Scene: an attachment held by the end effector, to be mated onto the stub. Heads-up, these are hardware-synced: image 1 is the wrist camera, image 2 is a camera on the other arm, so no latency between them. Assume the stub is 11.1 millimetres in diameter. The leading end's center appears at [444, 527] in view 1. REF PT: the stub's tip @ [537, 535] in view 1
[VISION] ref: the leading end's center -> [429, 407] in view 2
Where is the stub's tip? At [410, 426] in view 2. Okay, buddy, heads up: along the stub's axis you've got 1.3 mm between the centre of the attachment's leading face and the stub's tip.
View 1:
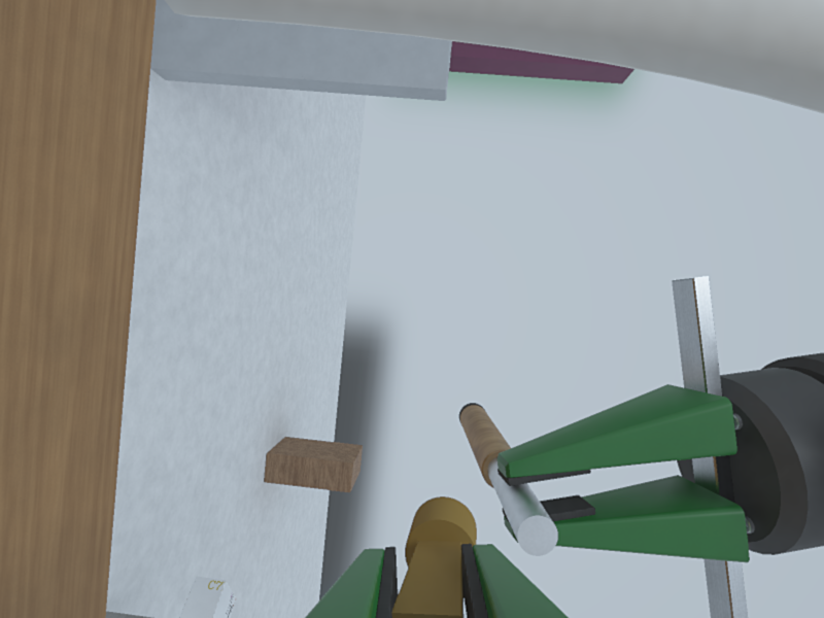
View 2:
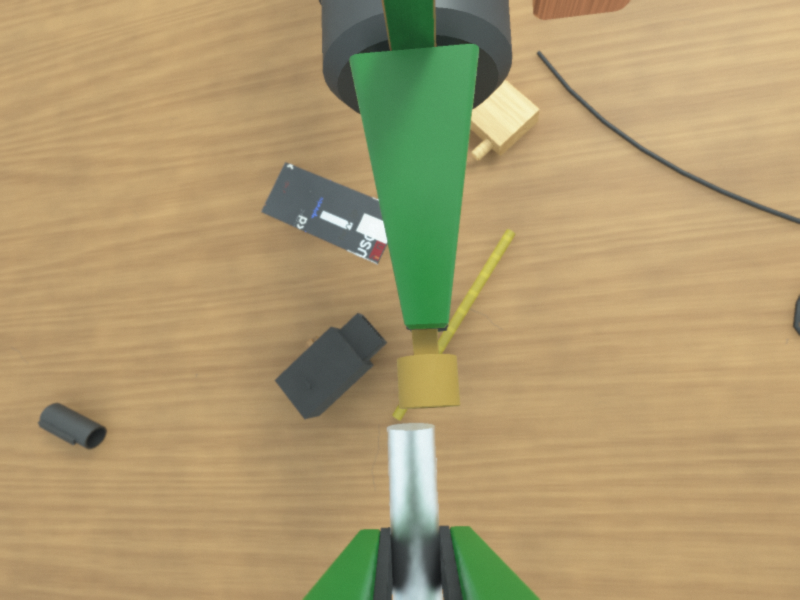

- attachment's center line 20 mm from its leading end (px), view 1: [438, 568]
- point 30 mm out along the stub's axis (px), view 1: [572, 600]
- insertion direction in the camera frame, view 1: [0.01, 0.00, 1.00]
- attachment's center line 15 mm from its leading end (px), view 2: [426, 355]
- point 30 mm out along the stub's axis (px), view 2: [405, 298]
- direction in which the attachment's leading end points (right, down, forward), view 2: [0.05, 0.97, -0.24]
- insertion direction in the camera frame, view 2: [0.04, 0.99, -0.11]
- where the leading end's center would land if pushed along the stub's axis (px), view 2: [429, 412]
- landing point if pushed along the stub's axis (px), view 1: [444, 525]

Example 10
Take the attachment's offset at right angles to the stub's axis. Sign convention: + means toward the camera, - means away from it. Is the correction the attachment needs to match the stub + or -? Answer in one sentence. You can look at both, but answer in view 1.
The correction is -.

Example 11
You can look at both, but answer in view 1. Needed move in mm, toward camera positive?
-10.9 mm
